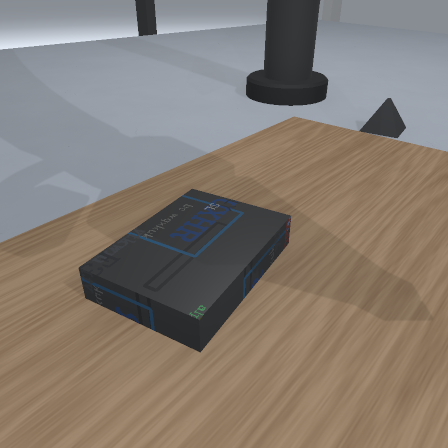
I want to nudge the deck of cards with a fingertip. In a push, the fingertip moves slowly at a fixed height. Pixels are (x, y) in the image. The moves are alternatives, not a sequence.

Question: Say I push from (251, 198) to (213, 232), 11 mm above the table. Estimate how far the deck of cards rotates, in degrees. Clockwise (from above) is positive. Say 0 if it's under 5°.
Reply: 0

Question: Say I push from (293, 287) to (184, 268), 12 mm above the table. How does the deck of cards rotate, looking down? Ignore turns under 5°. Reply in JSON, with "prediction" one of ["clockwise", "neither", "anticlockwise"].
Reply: {"prediction": "clockwise"}

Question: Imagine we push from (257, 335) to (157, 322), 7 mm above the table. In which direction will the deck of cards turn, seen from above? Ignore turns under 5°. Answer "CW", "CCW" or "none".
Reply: CW
